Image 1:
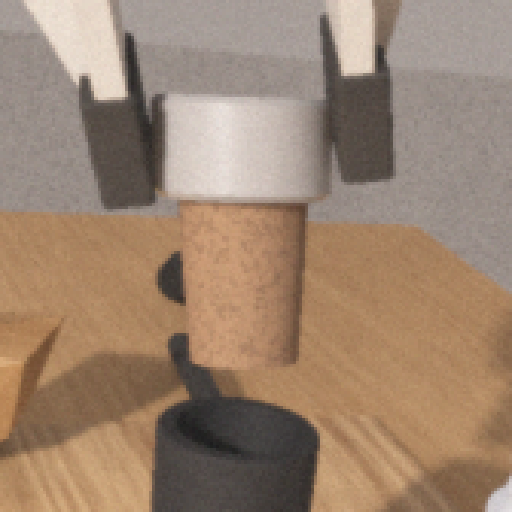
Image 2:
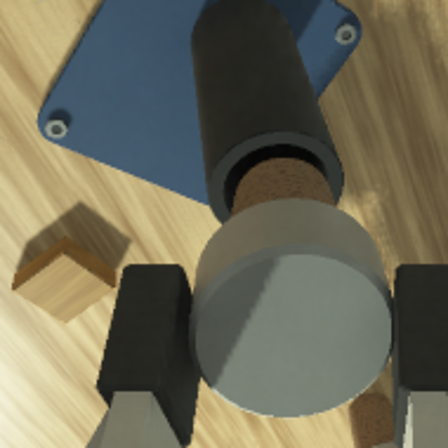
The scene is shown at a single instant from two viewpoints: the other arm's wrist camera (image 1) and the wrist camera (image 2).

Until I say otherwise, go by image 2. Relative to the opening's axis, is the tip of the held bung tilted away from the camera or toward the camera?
away
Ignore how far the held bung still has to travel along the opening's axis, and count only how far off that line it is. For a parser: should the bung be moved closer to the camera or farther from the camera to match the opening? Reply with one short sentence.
It should be moved farther from the camera.
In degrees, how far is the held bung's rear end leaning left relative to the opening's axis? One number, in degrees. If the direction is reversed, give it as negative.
4
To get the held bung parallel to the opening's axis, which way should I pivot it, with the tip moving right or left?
left
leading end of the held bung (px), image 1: (244, 359)
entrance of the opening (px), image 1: (239, 427)
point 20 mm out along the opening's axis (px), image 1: (251, 311)
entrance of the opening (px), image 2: (277, 189)
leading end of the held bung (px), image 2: (283, 202)
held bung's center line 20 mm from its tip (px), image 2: (288, 259)
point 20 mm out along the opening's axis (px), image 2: (293, 256)
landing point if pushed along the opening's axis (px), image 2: (275, 170)
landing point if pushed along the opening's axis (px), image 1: (238, 416)
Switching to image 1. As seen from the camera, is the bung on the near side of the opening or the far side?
far
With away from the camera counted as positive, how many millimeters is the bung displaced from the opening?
4.5 mm
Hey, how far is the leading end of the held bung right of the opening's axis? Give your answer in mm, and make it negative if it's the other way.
-0.4
